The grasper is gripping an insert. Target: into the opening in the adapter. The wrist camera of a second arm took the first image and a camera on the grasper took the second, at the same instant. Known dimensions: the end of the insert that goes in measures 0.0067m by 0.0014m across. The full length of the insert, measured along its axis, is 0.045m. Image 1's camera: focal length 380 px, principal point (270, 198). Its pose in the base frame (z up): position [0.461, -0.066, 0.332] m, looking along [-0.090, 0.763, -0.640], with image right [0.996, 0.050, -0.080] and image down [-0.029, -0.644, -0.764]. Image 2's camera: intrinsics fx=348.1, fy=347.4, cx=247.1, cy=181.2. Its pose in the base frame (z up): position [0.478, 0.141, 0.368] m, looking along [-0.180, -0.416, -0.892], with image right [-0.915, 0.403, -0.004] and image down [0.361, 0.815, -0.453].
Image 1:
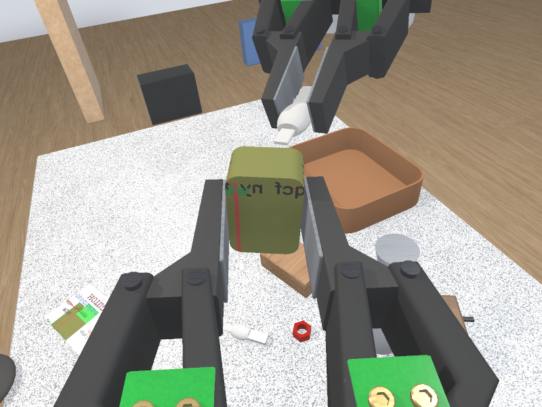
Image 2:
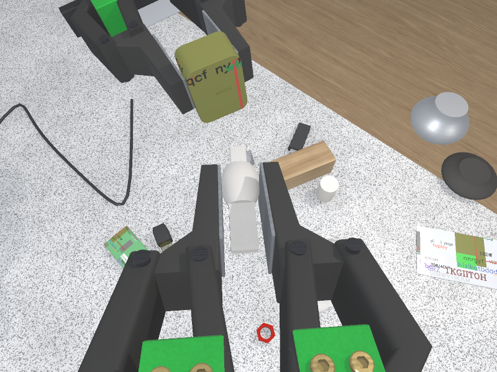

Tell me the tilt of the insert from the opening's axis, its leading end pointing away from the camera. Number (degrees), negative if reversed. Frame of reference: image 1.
+7
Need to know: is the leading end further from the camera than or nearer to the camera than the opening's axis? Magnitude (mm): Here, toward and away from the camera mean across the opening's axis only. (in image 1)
0 mm
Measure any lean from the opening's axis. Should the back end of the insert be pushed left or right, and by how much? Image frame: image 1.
Left, 19°
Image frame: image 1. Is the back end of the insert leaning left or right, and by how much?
Right, 19°
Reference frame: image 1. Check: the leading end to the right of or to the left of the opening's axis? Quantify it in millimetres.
6 mm right
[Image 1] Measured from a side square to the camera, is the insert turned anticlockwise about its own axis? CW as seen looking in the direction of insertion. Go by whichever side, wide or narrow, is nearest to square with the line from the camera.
No
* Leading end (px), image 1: (280, 143)
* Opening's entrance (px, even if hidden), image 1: (261, 187)
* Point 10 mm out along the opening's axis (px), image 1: (263, 170)
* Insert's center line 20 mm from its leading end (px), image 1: (296, 116)
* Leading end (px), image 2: (237, 147)
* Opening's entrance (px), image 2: (223, 91)
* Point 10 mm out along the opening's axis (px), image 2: (232, 106)
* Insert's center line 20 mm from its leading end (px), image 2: (240, 188)
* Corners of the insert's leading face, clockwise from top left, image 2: (229, 146), (245, 145), (245, 147), (229, 148)
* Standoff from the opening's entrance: 30 mm
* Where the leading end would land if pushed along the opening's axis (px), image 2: (211, 96)
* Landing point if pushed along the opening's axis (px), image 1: (278, 189)
